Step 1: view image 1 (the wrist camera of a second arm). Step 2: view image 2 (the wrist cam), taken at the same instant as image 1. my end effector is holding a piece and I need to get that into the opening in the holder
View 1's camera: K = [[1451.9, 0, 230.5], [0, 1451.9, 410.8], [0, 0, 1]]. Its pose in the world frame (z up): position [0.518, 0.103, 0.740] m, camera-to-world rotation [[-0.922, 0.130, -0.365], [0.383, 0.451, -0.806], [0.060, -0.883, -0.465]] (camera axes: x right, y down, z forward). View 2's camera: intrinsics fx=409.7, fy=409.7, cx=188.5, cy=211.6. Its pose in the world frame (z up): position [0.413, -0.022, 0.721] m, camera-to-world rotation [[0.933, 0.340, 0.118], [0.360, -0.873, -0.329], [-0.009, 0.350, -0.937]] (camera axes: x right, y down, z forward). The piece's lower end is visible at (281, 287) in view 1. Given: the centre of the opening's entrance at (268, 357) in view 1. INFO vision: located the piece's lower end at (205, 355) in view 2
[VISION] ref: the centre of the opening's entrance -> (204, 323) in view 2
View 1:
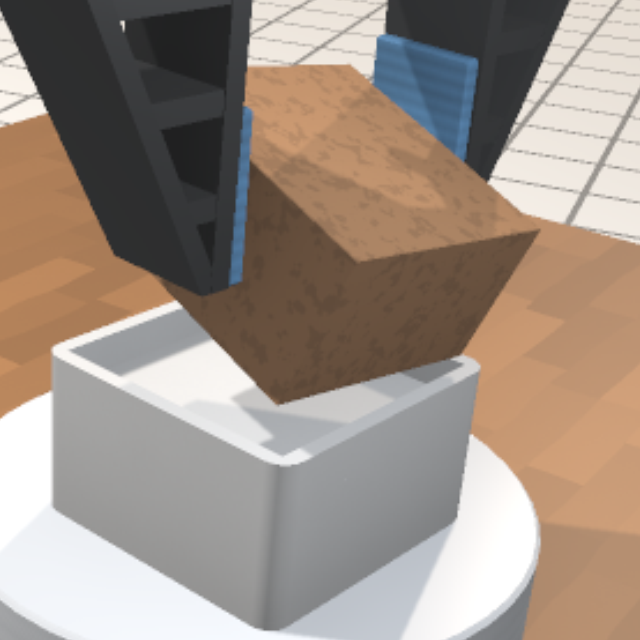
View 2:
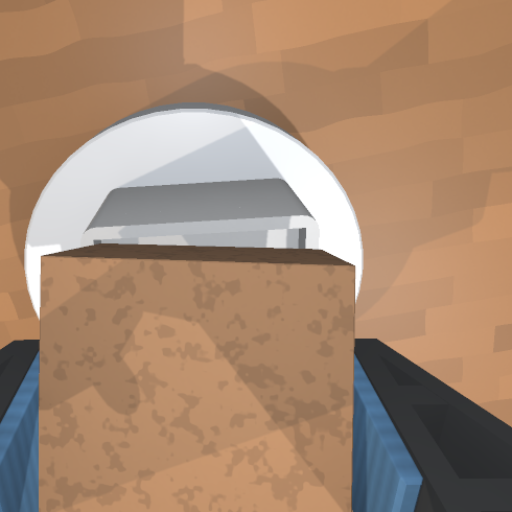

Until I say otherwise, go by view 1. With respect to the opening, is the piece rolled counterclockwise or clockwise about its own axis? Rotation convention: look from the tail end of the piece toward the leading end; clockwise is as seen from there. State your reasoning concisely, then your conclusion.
Across its leading end, its midline runs from (195, 201) to (374, 379)
Matched to the opening, that would run from (190, 202) to (379, 378)
So it's rolled about 3° clockwise
=> clockwise

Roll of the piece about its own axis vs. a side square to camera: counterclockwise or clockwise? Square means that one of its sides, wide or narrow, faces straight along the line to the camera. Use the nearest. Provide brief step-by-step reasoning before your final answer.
Across its leading end, its midline runs from (195, 201) to (374, 379)
Square to the camera, that would run from (155, 220) to (406, 353)
So it's rolled about 32° clockwise
=> clockwise

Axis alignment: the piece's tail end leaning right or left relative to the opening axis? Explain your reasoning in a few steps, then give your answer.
Leading end at (281, 287)
20 mm back along its center line: (341, 172)
If it were straight, that would be at (292, 151)
The difference has a component of 50.6 px right
At about 7.37 px/mm, that's 50.6 / 7.37 = 6.9 mm
Its tail end leans asin(6.9 / 20) = 20° that way, so its leading end points left
=> right

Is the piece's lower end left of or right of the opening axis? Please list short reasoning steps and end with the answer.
Leading end at (281, 287), opening at (268, 357)
Gap along the axis ≈ 11.6 mm
Pushed straight in, it lands at (275, 360)
Its miss has a component of 7.3 px right
Scale that way ≈ 6.81 px/mm
Offset = 7.3 / 6.81 = 1.1 mm
=> right

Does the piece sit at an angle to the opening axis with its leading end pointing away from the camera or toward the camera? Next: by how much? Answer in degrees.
9 degrees away

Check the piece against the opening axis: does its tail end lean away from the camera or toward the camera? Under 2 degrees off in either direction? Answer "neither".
toward

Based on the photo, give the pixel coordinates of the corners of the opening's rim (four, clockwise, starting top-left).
(67, 350), (256, 280), (465, 364), (282, 456)

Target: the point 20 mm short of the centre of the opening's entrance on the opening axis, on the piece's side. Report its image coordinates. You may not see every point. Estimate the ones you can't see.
(278, 229)

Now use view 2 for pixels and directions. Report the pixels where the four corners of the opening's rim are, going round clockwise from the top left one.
(93, 240), (306, 227), (300, 395), (119, 403)

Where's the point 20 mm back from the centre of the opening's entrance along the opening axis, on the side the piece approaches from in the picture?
(207, 396)

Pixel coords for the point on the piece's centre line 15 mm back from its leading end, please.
(195, 390)

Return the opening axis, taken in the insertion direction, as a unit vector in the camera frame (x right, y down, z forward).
[0.01, -0.35, 0.94]

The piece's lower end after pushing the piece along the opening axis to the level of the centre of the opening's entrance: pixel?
(203, 318)

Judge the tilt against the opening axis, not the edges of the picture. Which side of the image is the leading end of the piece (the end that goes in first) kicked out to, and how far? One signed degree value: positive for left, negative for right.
-6°

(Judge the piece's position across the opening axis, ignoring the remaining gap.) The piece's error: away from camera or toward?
Toward the camera.
